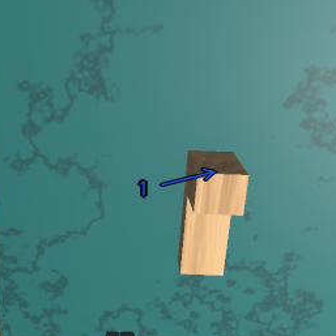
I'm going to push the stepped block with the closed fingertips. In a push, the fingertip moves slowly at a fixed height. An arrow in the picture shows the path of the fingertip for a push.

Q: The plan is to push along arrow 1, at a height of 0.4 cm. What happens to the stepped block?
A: It slides, and turns clockwise by about 35° (seen from above).

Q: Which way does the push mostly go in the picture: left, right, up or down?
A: right

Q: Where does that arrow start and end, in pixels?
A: From (161, 184) to (214, 171)
